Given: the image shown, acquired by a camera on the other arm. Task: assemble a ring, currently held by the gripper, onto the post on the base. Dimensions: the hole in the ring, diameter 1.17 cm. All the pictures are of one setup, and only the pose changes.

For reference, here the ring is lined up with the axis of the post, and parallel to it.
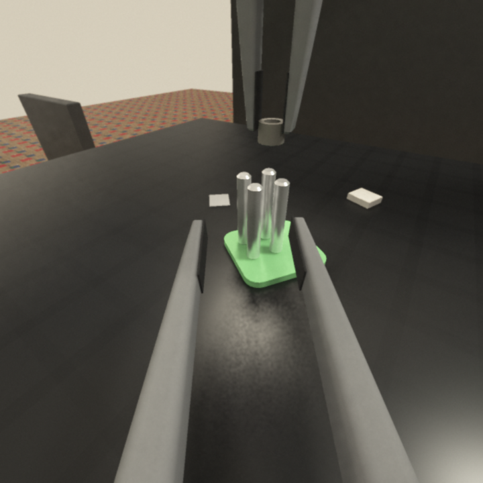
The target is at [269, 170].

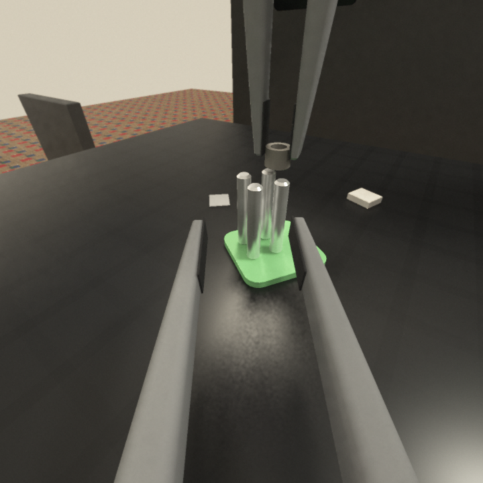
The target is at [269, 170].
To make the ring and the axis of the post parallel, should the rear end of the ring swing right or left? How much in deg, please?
0°

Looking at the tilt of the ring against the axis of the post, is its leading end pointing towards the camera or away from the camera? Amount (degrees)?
0°
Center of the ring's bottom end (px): [277, 165]
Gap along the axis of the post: 0.0055 m

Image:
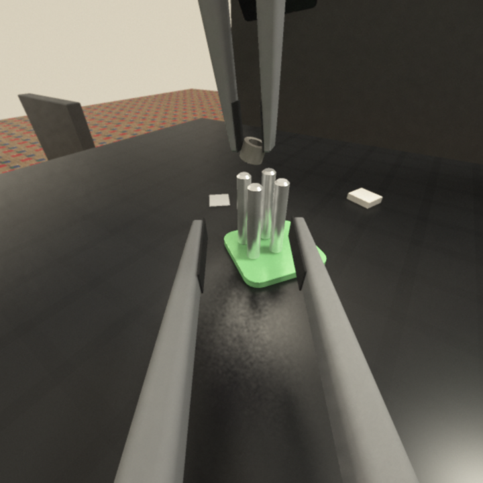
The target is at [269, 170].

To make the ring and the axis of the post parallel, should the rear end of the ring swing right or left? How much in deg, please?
Left, 17°

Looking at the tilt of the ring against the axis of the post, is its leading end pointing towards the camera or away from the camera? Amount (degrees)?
Away, 4°
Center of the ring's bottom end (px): [250, 159]
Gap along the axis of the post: 0.0036 m

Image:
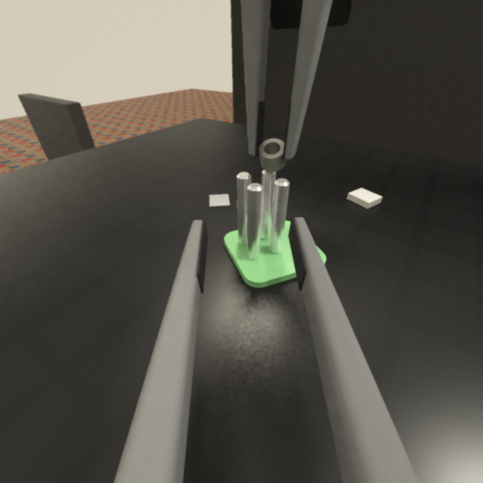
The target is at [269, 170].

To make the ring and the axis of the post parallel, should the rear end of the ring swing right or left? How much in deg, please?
Right, 7°

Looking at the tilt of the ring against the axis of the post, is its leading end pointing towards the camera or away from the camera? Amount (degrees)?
Away, 28°
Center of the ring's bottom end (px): [273, 162]
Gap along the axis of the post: 0.0066 m

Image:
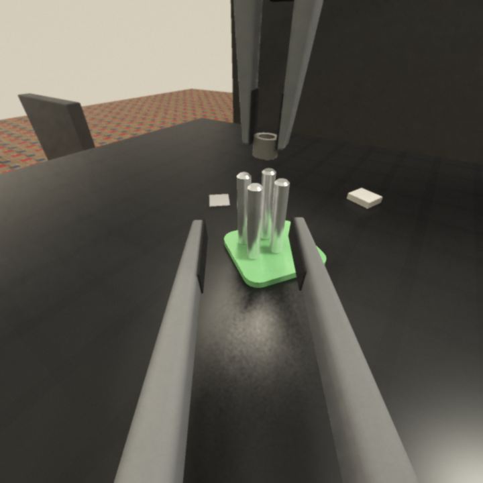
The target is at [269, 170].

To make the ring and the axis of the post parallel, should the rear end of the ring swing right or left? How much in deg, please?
Left, 3°
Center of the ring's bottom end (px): [264, 155]
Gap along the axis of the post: 0.0106 m

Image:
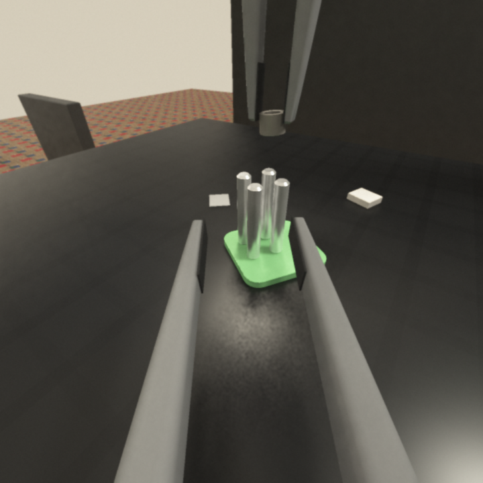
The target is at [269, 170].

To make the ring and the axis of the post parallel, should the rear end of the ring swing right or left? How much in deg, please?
Right, 4°

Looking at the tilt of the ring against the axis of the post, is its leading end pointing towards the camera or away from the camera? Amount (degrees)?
Towards, 2°
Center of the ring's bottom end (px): [272, 133]
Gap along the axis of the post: 0.0248 m

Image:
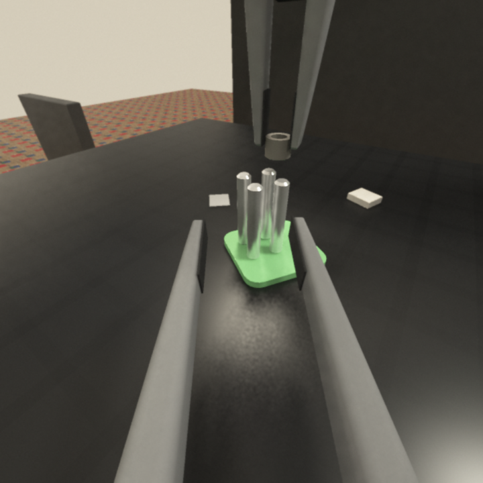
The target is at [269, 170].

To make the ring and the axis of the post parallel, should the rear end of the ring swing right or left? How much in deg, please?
0°

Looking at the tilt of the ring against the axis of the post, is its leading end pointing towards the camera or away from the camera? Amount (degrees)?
0°
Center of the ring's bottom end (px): [277, 156]
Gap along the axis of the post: 0.0114 m

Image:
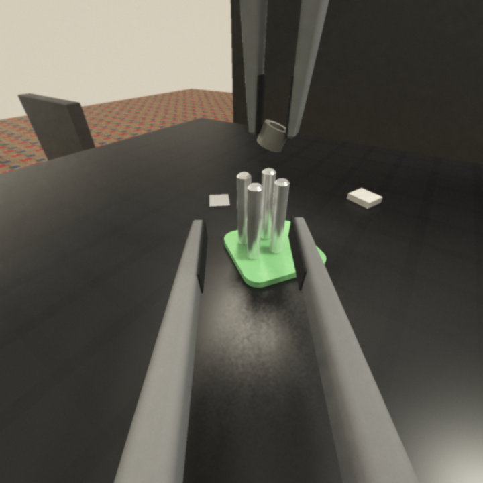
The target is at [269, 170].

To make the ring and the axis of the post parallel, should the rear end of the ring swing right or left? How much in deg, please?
Left, 22°

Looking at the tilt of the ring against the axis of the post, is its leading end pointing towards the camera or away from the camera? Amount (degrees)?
Away, 1°
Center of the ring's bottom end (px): [268, 145]
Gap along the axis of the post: 0.0198 m
